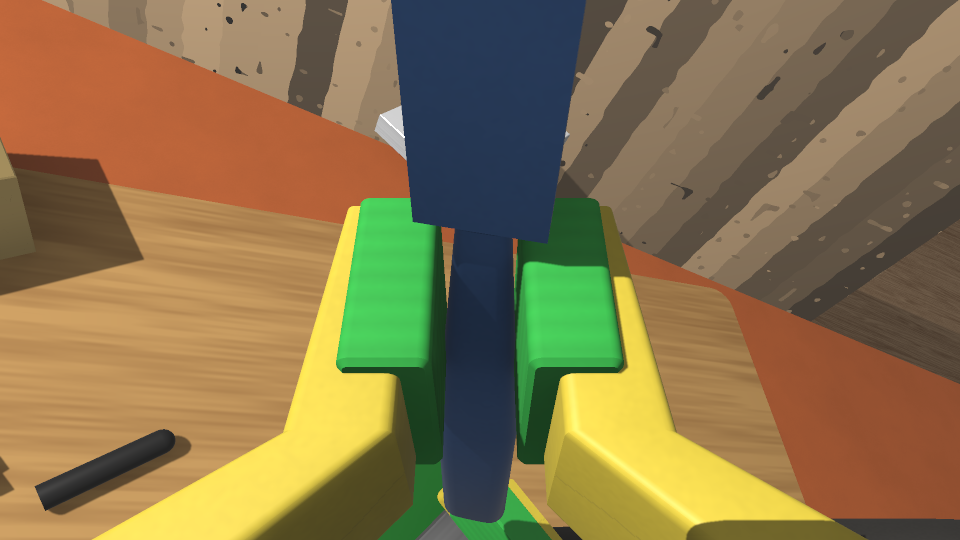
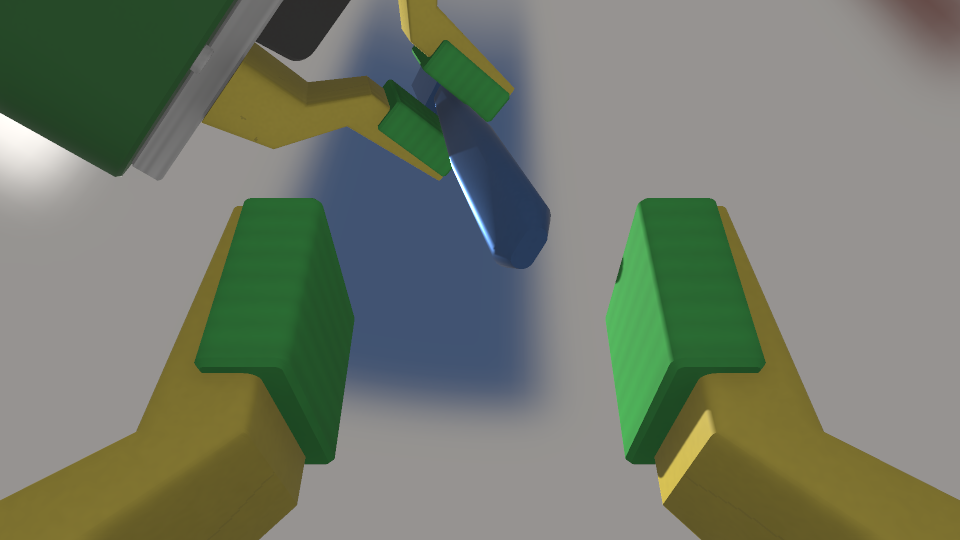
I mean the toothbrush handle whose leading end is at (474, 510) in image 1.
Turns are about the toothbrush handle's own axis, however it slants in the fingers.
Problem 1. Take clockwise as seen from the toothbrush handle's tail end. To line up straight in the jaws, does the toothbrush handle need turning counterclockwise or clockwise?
counterclockwise
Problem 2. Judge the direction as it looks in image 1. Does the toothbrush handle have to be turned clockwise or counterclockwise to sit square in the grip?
counterclockwise
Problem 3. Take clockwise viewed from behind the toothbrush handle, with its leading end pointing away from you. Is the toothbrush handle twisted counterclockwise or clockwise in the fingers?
clockwise
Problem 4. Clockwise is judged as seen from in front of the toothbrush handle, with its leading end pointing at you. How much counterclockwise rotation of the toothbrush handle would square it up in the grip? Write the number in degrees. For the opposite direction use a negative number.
-11
